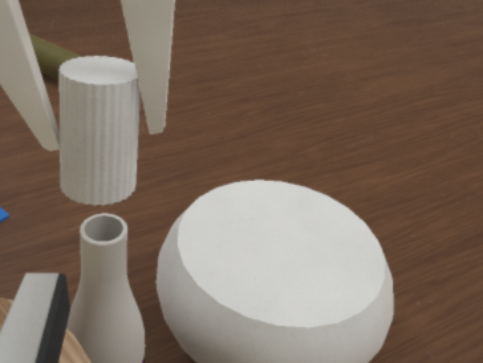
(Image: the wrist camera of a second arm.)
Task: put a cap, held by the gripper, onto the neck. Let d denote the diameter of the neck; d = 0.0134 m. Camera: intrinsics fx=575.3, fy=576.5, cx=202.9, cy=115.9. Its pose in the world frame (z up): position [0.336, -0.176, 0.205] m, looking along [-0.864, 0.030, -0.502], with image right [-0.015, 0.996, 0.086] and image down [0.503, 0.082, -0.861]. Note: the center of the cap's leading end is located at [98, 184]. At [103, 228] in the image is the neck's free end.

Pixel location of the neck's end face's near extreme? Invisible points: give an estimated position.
[103, 244]

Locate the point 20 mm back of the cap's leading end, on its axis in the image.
[99, 115]

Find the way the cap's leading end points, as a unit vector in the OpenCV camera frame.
[-0.09, 0.91, 0.41]

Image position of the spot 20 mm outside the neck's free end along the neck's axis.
[103, 171]

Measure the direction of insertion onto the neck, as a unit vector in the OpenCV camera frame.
[-0.09, 0.86, 0.50]

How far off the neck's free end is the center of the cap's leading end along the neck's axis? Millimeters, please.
19.7 mm

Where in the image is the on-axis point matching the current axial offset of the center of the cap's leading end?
[103, 172]

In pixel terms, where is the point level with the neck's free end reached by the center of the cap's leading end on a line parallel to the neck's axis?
[98, 241]

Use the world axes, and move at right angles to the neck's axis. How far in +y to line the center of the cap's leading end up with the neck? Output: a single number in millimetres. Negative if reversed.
0.5

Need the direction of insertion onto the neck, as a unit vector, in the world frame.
[0.00, 0.00, -1.00]

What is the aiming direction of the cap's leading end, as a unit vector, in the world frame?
[0.10, -0.01, -1.00]

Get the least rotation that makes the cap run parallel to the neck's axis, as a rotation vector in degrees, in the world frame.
[0, 6, 0]

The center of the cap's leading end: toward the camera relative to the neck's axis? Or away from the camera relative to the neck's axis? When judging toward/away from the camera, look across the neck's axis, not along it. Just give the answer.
toward

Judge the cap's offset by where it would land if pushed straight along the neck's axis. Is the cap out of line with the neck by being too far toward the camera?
Yes

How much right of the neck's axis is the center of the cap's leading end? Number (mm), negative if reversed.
-1.4

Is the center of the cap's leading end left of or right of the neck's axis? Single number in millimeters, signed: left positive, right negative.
1.4

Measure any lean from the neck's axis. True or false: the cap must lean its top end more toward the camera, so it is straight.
True

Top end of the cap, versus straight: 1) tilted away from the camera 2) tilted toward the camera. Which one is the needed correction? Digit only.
2
